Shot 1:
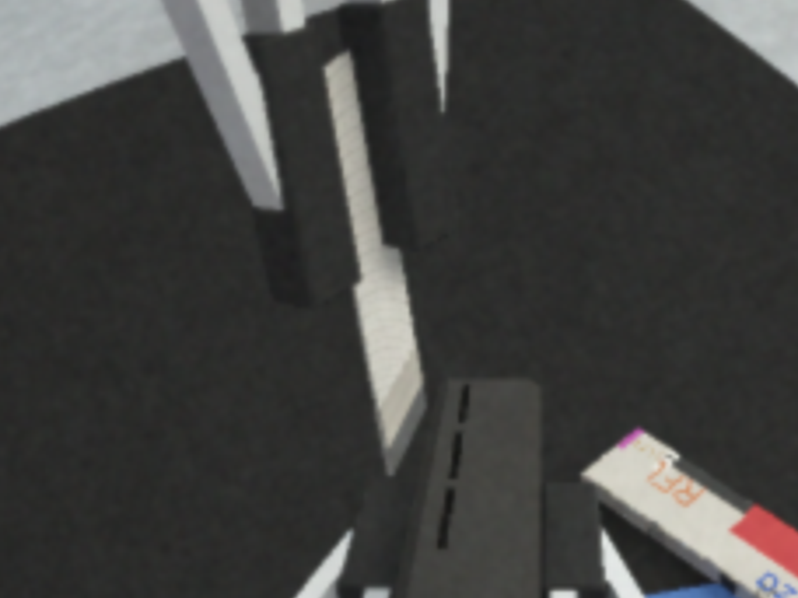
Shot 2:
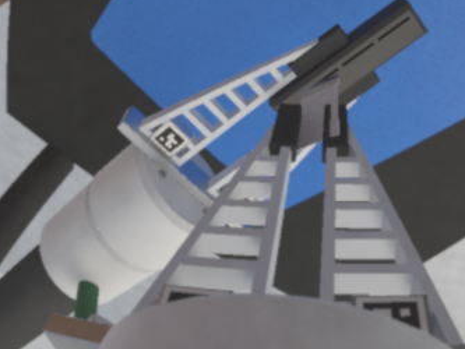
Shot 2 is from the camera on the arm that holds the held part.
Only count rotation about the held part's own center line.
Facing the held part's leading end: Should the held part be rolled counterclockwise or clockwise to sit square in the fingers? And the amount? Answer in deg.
counterclockwise, 27°

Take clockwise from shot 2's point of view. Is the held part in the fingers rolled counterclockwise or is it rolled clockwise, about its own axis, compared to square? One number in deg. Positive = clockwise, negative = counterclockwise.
-27

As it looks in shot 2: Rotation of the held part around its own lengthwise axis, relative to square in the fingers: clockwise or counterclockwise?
counterclockwise

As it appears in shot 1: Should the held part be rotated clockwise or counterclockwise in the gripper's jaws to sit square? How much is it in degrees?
clockwise, 27°
